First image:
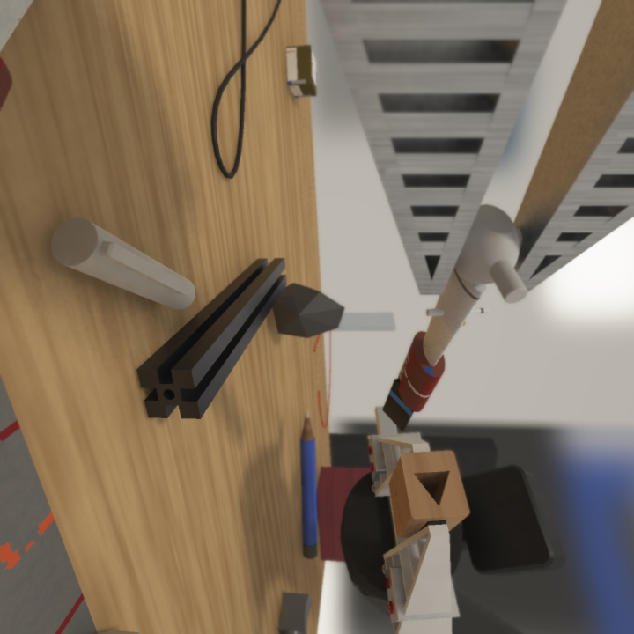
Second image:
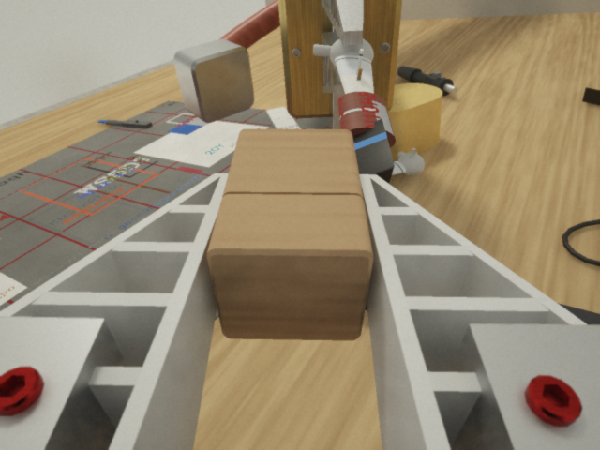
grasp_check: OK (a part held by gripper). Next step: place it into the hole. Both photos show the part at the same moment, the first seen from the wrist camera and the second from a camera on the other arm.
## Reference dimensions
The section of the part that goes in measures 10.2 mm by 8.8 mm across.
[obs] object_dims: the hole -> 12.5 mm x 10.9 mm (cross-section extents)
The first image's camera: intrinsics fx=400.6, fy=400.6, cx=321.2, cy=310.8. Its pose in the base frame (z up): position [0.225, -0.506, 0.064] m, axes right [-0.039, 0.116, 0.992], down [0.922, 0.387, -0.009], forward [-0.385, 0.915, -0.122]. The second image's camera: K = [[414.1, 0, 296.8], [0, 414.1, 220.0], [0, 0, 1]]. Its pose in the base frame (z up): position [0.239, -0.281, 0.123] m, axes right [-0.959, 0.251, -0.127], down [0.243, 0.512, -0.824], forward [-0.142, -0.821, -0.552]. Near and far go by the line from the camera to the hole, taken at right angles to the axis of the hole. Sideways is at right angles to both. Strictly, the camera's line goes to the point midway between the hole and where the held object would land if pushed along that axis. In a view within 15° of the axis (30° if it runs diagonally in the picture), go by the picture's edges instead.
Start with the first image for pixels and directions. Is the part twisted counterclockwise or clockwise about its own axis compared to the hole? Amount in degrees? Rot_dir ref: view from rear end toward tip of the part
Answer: Counterclockwise, 5°
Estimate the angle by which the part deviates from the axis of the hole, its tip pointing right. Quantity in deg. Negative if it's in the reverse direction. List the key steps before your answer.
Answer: Tip at (398, 416)
50 mm back along its center line: (439, 331)
If it were straight, that would be at (427, 330)
The difference has a component of 10.4 px right
At about 4.13 px/mm, that's 10.4 / 4.13 = 2.5 mm
Its rear end leans asin(2.5 / 50) = 3° that way, so its tip points left
Answer: -3
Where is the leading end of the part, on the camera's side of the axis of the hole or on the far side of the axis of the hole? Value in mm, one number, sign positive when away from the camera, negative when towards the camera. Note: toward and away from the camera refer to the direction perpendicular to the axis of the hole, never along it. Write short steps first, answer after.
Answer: The first image: tip at (398, 416), hole at (433, 482)
The second image: tip at (377, 183), hole at (295, 172)
Let g be the gap along the axis, d the offset away from the first image's camera, and s the offset to the right in the first image
s ≈ -19.9 mm
In the first image it looks 9.6 mm out along the axis: 0.37 g + 0.92 d + 0.17 s = 9.6
In the second image it looks -1.7 mm out along the axis: 0.55 g + 0.52 d + 0.66 s = -1.7
Solving: g = 12.0 mm, d = 9.3 mm
Answer: 9.3
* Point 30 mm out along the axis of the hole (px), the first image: (456, 451)
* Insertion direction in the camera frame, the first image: [0.00, 0.63, 0.78]
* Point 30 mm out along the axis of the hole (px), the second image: (298, 108)
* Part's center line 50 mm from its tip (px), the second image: (358, 88)
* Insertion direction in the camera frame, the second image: [-0.02, 0.64, -0.77]
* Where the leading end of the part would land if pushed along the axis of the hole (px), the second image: (384, 214)
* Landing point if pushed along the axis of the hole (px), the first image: (393, 430)
